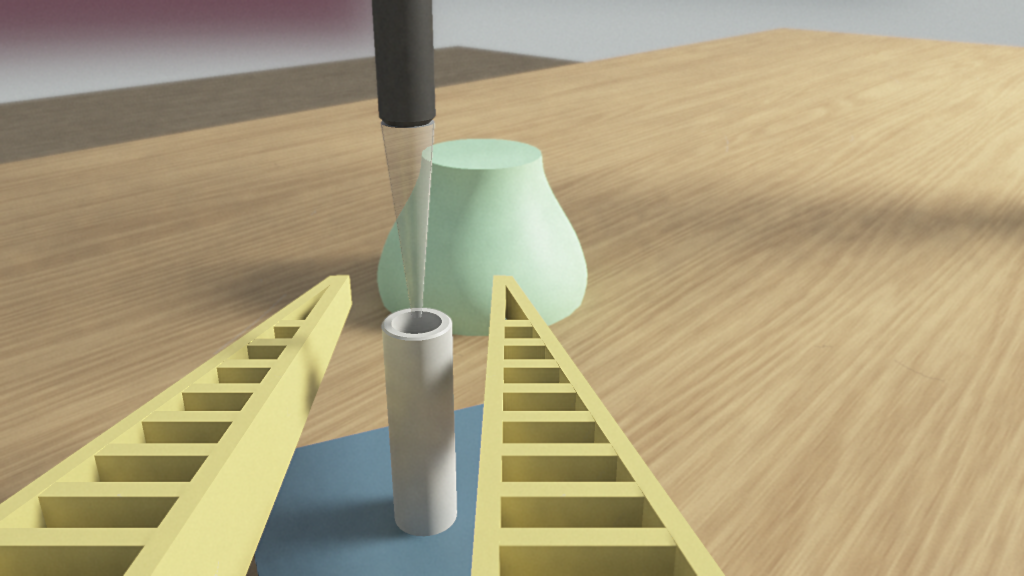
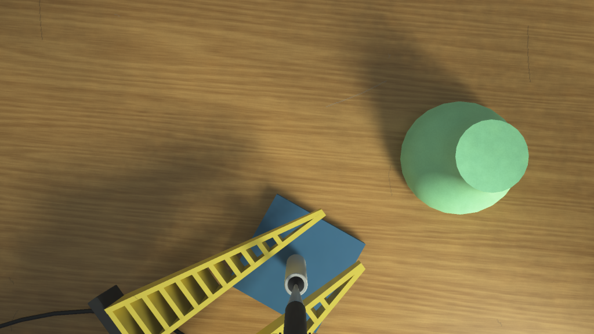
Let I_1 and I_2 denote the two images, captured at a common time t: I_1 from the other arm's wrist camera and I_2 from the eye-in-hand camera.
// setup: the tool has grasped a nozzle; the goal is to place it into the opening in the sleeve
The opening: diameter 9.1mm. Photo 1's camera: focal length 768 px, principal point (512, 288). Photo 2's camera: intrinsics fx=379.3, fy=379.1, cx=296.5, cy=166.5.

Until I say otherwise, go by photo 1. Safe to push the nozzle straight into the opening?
Yes. It's lined up and straight, so guide it straight in.
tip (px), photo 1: (416, 316)
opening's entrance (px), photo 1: (416, 322)
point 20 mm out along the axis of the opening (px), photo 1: (411, 217)
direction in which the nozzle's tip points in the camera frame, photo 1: [-0.01, 0.91, 0.41]
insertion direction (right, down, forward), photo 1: [-0.01, 0.91, 0.41]
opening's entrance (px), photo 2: (295, 284)
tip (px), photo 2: (295, 285)
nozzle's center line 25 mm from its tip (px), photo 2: (295, 302)
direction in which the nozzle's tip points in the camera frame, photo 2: [0.00, 0.00, 1.00]
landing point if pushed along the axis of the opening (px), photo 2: (295, 284)
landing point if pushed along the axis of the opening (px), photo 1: (417, 322)
